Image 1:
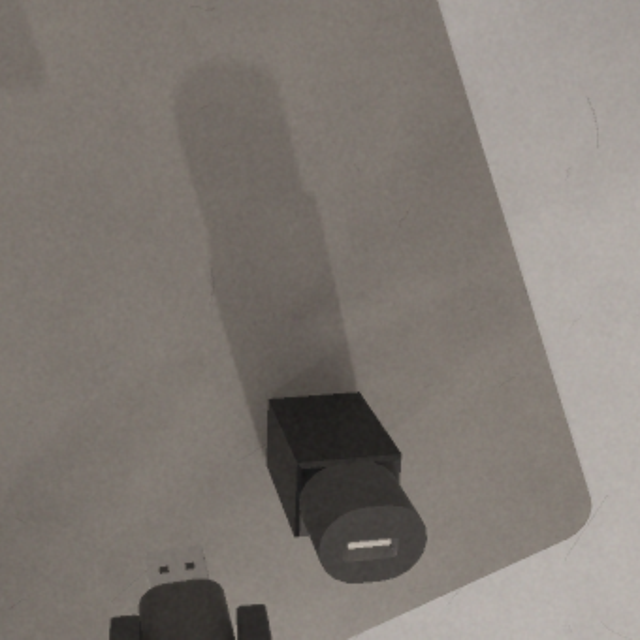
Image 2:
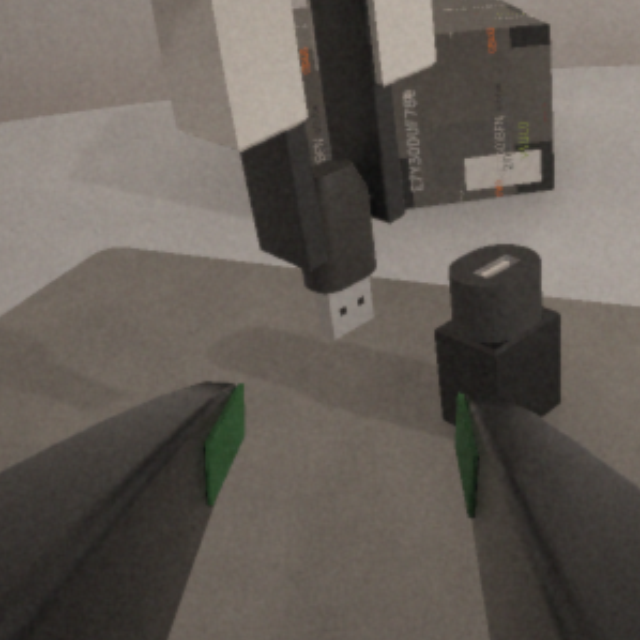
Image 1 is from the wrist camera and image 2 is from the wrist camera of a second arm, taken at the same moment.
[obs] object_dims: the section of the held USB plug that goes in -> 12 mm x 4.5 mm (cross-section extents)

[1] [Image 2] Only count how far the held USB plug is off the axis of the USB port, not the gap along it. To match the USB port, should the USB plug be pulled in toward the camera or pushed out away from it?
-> Pushed out
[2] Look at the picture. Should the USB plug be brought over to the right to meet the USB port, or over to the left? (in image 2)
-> right
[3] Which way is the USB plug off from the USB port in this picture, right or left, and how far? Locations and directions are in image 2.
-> Left, 35.6 mm
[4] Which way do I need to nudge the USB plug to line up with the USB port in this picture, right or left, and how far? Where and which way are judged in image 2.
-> Right, 35.6 mm
